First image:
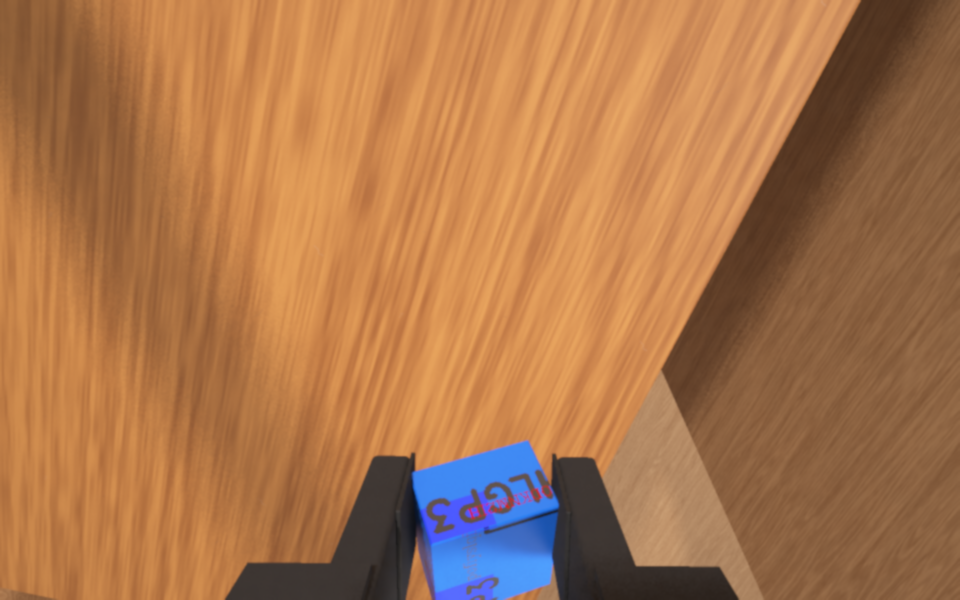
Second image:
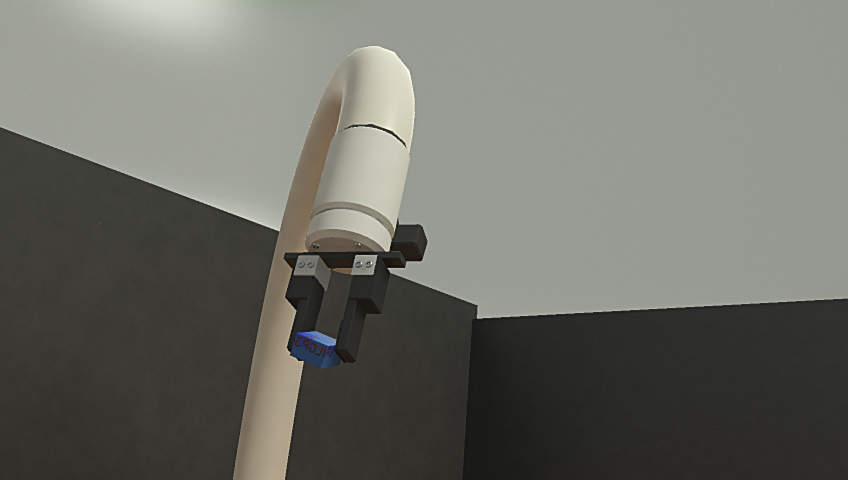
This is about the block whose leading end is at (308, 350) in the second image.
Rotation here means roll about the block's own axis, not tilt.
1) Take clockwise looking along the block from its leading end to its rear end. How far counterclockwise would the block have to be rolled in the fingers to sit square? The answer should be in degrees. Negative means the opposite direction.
19
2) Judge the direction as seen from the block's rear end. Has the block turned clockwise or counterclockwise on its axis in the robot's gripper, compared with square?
counterclockwise
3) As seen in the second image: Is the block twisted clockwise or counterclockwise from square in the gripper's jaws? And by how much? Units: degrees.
clockwise, 19 degrees
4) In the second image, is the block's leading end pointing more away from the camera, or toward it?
toward
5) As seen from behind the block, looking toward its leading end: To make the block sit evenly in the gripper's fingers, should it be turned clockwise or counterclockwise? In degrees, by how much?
clockwise, 19 degrees
